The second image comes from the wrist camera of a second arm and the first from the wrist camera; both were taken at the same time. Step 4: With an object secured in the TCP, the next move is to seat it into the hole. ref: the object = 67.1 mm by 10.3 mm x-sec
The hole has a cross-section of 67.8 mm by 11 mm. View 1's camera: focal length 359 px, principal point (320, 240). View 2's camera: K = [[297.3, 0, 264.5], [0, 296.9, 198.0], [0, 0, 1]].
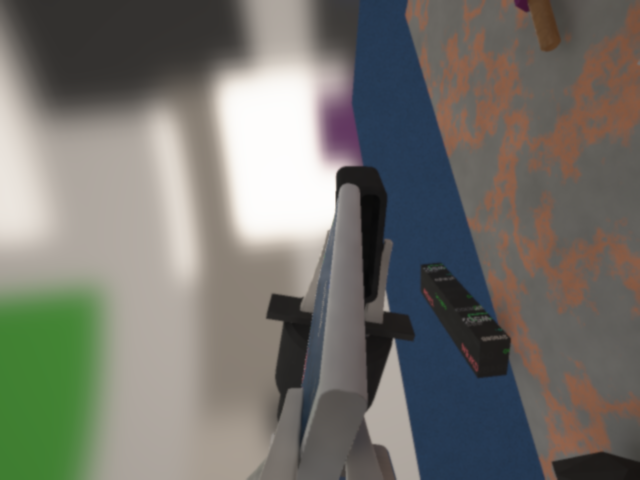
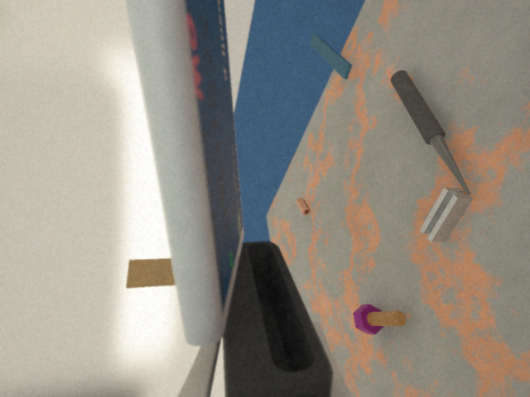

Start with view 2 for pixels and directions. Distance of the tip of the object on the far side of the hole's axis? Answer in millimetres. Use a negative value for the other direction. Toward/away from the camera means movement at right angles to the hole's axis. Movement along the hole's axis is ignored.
5.9
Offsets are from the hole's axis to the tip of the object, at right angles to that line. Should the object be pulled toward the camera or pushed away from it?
pulled
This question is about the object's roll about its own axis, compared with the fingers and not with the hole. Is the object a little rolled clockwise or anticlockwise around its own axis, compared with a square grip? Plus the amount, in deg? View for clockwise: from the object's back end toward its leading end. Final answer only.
Clockwise, 10.8°
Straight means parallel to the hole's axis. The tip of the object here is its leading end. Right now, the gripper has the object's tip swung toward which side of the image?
Right
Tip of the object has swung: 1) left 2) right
2
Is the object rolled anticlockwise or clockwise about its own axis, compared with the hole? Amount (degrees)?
Clockwise, 10.8°
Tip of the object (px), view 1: (337, 240)
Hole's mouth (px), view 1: (366, 250)
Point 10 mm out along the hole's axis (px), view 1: (368, 259)
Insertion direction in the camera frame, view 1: [0.02, -0.47, 0.88]
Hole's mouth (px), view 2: (271, 288)
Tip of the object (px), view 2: (222, 272)
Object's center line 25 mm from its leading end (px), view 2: (214, 207)
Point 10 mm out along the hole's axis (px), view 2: (272, 263)
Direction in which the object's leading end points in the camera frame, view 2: [0.05, 0.94, 0.33]
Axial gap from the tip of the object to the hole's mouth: 3.1 mm
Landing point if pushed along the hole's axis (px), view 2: (222, 279)
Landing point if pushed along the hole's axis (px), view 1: (337, 237)
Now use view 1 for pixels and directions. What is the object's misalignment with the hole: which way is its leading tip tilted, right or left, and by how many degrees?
Right, 3.5 degrees
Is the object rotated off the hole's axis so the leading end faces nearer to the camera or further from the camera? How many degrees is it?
Further, 0.6°
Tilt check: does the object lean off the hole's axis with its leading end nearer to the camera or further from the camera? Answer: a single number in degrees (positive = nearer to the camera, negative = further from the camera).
-0.6
